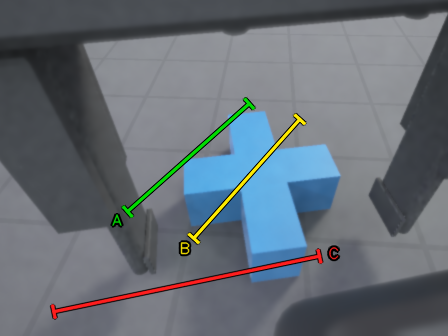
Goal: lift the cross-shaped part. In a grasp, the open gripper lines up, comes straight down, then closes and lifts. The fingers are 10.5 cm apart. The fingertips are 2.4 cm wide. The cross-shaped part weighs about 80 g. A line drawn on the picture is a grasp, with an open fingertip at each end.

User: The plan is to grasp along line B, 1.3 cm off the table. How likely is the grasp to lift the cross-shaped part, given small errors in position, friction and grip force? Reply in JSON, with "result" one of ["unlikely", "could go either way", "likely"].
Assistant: {"result": "likely"}
